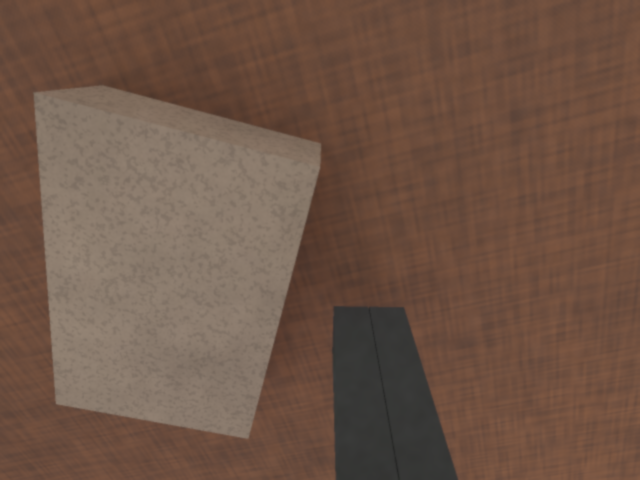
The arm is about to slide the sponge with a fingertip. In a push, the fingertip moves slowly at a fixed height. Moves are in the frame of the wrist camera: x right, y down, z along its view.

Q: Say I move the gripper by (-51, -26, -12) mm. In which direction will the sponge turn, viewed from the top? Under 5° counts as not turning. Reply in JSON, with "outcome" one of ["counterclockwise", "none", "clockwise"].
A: {"outcome": "counterclockwise"}

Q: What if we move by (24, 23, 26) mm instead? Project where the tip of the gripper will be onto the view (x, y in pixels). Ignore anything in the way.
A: (418, 371)

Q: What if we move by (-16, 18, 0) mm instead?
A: (317, 382)
